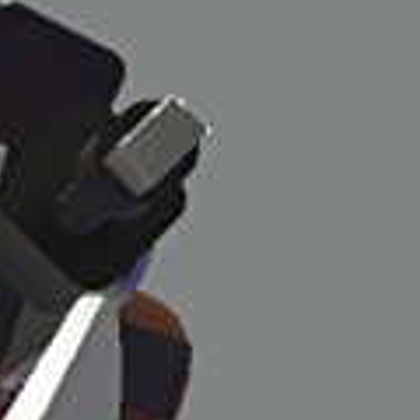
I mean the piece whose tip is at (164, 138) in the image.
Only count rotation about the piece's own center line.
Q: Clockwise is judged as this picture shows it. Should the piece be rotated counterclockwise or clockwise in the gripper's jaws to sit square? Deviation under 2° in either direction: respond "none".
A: Counterclockwise
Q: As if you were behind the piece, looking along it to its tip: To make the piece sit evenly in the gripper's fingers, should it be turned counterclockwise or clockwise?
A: Clockwise
